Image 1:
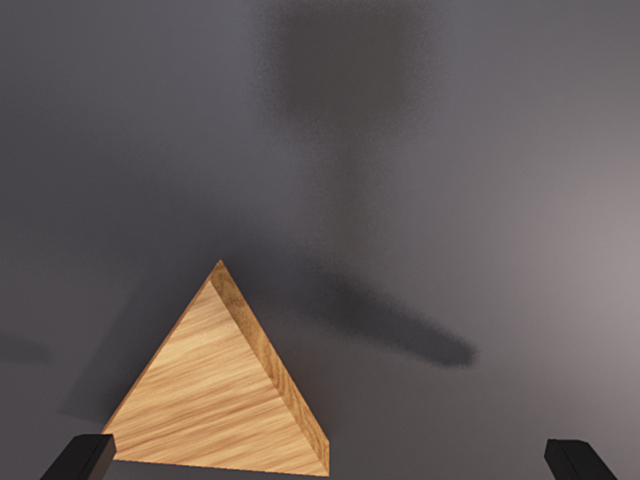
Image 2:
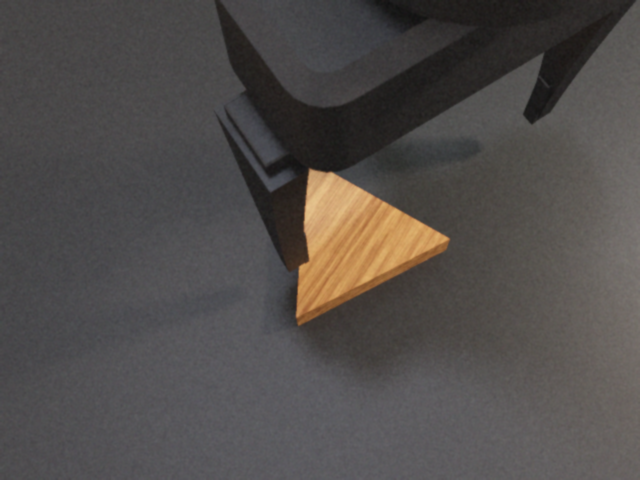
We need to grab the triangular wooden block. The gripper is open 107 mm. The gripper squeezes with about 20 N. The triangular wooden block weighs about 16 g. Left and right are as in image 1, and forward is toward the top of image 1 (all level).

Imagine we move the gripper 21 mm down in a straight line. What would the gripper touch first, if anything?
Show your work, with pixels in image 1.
Path of the gripper's tip: [328, 444] to [328, 388]
Height above the table: 23 mm to 2 mm
After 11 mm, a finger hits the triangular wooden block at [124, 403].
Answer: The triangular wooden block
